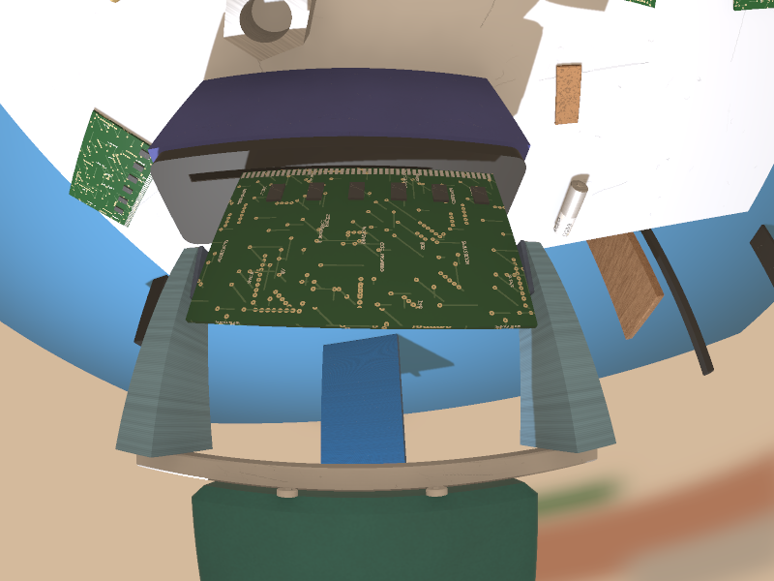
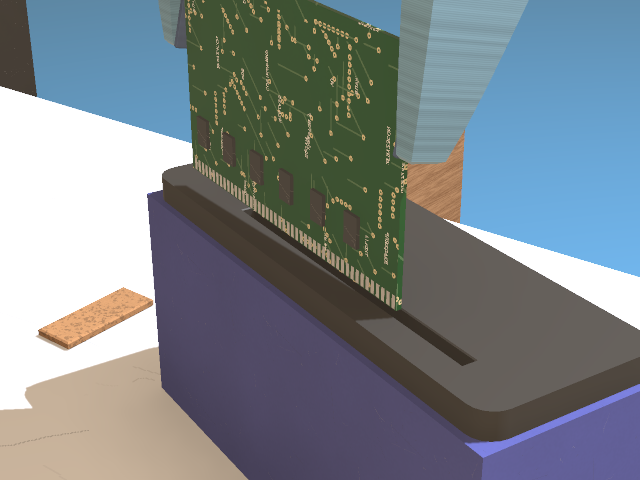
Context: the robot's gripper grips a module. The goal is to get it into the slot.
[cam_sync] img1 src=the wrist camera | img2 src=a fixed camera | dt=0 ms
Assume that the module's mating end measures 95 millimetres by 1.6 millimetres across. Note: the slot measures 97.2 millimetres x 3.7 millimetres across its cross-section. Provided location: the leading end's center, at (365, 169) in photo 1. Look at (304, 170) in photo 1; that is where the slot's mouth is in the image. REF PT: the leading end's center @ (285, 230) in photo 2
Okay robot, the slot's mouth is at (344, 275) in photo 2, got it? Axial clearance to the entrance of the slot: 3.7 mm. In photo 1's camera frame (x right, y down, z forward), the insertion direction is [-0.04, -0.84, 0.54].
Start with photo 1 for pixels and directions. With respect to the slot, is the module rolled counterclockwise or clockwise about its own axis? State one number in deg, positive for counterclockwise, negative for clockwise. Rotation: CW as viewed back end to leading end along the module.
2
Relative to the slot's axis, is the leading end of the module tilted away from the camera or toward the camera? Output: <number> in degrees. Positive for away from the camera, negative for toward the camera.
1
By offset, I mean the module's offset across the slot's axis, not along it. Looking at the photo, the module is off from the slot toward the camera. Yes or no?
Yes
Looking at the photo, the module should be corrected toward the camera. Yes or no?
No
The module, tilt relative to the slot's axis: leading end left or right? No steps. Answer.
Right
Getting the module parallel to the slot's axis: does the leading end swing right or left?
Left
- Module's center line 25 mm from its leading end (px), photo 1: (362, 215)
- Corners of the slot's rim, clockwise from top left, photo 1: (190, 174), (430, 167), (429, 175), (192, 181)
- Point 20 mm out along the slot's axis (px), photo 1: (297, 205)
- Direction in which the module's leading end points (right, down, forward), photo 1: [0.00, -0.83, 0.56]
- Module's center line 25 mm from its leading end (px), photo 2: (284, 142)
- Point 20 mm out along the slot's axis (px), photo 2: (344, 201)
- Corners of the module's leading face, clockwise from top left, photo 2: (197, 171), (202, 169), (394, 305), (389, 307)
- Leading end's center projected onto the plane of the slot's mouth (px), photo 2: (285, 243)
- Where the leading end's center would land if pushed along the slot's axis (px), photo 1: (365, 163)
